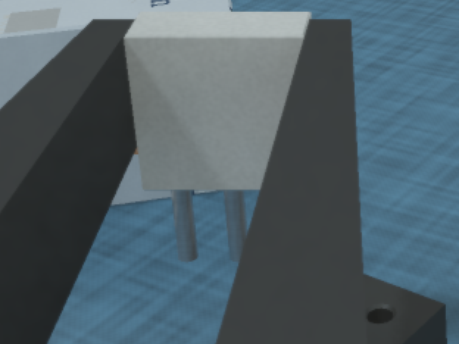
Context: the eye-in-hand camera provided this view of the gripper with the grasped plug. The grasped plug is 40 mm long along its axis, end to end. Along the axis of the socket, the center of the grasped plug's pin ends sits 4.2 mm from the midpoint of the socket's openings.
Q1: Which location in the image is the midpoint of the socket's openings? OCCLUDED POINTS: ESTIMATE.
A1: (337, 297)

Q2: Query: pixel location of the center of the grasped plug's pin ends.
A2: (239, 256)

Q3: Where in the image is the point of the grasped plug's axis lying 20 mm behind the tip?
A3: (229, 144)

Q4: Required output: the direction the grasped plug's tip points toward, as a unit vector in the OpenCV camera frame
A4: [0.00, 0.91, 0.41]

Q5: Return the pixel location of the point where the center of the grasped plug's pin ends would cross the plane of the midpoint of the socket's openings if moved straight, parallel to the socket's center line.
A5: (242, 278)

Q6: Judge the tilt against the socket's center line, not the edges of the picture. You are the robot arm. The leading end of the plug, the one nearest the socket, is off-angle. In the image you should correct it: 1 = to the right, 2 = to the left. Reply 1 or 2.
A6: 1

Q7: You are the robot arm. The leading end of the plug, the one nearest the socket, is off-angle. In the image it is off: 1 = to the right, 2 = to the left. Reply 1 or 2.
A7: 2

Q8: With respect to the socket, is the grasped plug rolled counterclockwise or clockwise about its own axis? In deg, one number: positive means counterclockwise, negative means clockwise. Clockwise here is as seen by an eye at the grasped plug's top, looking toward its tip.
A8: 34

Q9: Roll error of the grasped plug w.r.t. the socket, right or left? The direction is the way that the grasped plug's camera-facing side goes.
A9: right

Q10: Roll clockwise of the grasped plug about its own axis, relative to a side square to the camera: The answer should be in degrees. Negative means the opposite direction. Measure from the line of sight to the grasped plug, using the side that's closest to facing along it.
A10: 12

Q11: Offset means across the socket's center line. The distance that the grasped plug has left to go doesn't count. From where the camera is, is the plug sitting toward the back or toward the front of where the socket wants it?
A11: back
